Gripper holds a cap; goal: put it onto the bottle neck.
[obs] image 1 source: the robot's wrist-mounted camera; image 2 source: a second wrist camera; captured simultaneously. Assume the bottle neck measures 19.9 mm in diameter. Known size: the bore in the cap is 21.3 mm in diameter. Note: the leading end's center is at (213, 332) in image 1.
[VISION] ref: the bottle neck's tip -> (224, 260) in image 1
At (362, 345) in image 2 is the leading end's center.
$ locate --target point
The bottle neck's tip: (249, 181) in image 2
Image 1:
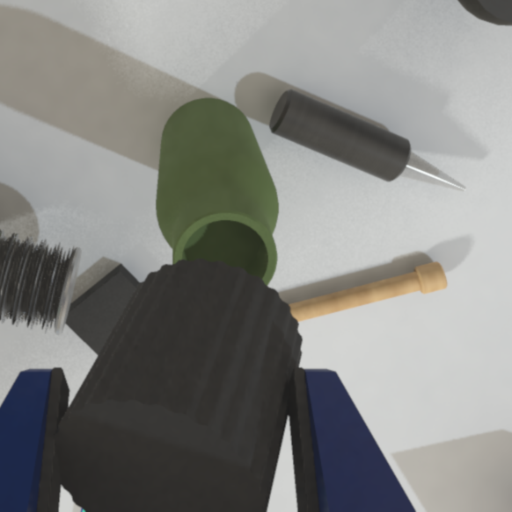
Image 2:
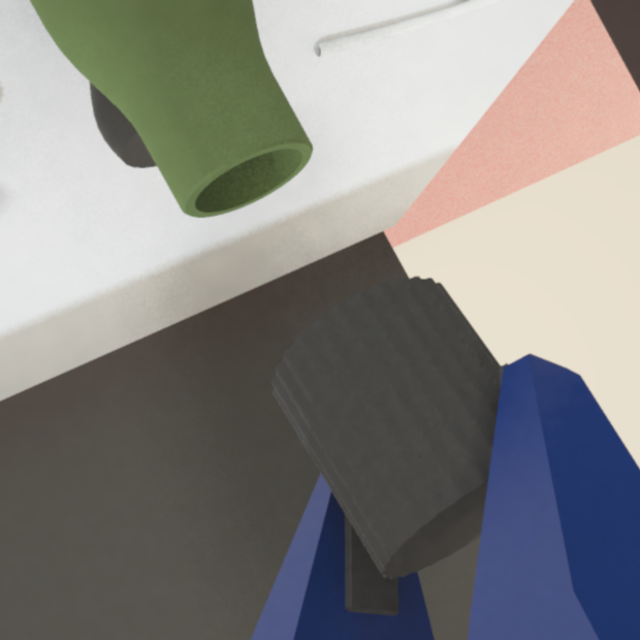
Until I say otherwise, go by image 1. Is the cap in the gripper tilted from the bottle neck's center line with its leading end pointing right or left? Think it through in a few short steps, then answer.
Leading end at (213, 332)
20 mm back along its center line: (174, 432)
If it were straight, that would be at (220, 412)
The difference has a component of 48.9 px left
At about 7.79 px/mm, that's 48.9 / 7.79 = 6.3 mm
Its tail end leans asin(6.3 / 20) = 18° that way, so its leading end points right
Final answer: right
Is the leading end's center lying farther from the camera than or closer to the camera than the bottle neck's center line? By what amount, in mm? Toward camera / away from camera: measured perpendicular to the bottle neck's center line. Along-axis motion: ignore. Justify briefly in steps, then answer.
Image 1: leading end at (213, 332), bottle neck at (224, 260)
Image 2: leading end at (362, 345), bottle neck at (249, 181)
Let g be the gap along the axis, d the offset away from image 1's camera, and s the offset to the right in image 1
s ≈ -3.4 mm
In image 1 it looks 10.6 mm out along the axis: 0.42 g + 0.91 d + 0.03 s = 10.6
In image 2 it looks 25.4 mm out along the axis: 0.95 g - 0.18 d + 0.24 s = 25.4
Solving: g = 27.4 mm, d = -0.9 mm
Final answer: closer, 0.9 mm
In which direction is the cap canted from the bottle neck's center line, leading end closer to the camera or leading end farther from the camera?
closer
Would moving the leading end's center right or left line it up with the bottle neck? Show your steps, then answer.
Leading end at (213, 332), bottle neck at (224, 260)
Gap along the axis ≈ 27.3 mm
Pushed straight on, it lands at (206, 258)
Its miss has a component of 18.0 px left
Scale that way ≈ 5.3 px/mm
Offset = 18.0 / 5.3 = 3.4 mm
Final answer: right
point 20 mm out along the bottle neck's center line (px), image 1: (232, 311)
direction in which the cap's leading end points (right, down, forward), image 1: [0.29, -0.47, 0.84]
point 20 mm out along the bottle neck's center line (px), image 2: (320, 309)
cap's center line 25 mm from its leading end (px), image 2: (462, 495)
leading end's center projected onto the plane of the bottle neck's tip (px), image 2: (264, 168)
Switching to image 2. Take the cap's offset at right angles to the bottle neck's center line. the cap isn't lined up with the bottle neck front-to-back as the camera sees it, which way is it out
forward, toward the camera
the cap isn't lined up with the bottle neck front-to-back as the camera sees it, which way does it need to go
back, away from the camera
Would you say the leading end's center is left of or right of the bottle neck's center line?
right
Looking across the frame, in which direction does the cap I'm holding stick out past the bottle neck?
To the right.
